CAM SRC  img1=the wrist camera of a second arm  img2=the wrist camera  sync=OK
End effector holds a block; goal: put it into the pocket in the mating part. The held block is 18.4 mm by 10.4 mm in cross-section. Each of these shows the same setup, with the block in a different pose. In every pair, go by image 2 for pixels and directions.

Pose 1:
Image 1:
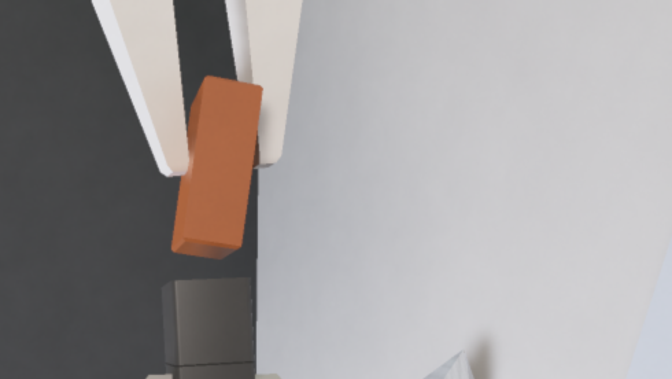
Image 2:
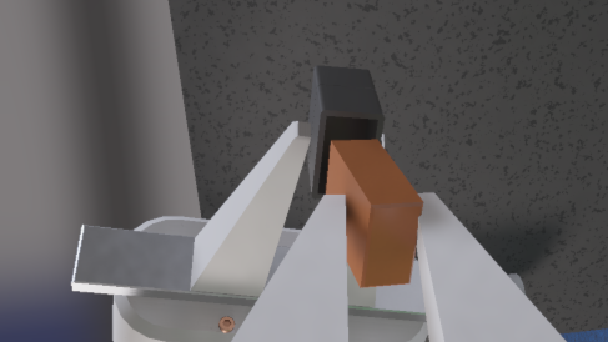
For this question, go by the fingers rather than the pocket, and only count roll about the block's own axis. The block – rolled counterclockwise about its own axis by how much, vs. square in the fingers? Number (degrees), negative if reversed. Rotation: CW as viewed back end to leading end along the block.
-6.7
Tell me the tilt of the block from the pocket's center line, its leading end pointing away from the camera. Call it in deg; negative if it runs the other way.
-2.4
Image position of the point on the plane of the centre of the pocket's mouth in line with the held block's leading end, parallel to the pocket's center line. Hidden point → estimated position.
[347, 165]

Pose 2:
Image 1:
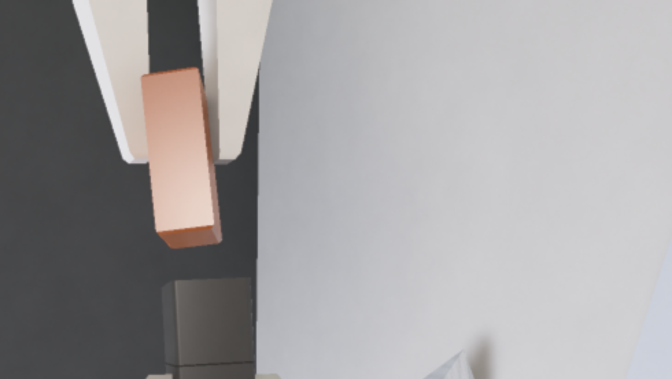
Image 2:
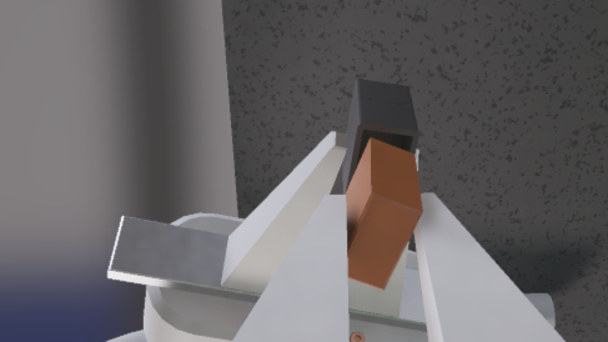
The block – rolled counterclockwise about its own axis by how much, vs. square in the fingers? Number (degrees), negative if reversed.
-22.6
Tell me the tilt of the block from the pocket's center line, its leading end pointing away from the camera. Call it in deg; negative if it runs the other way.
+4.1
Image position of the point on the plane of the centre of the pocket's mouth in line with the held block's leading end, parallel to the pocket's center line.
[374, 163]

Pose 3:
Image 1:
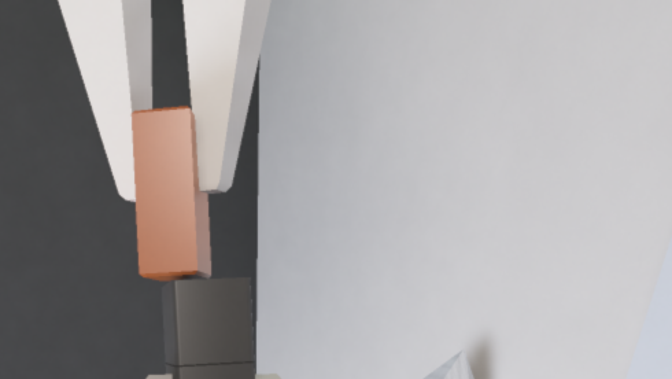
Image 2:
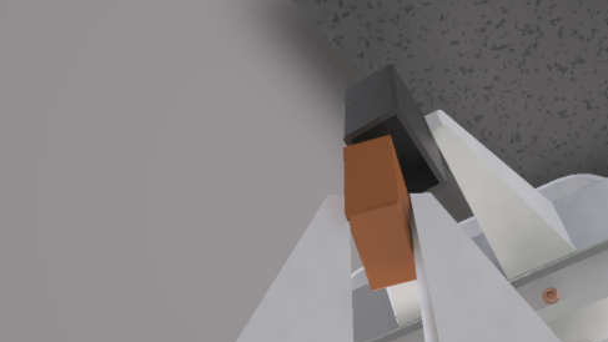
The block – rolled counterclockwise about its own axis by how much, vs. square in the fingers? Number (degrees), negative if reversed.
+15.8
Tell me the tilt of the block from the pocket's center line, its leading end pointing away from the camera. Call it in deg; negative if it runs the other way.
-0.7
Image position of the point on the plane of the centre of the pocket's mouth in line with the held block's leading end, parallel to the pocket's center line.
[377, 174]

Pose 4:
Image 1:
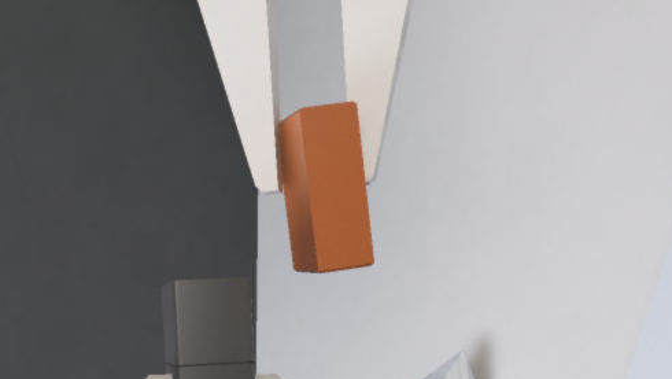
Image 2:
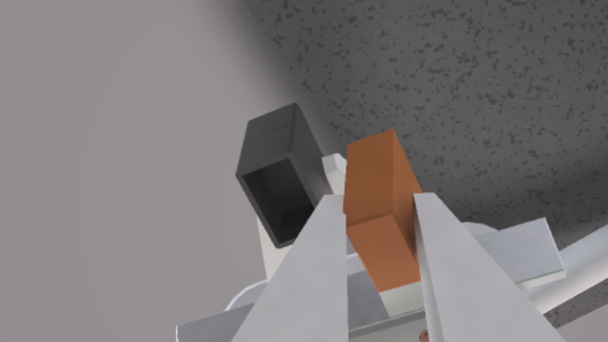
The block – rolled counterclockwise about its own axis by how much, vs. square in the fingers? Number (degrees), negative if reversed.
+22.5
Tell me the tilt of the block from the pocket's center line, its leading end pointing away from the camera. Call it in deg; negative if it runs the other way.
-7.2
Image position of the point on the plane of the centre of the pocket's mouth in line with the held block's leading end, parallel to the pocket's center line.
[386, 165]
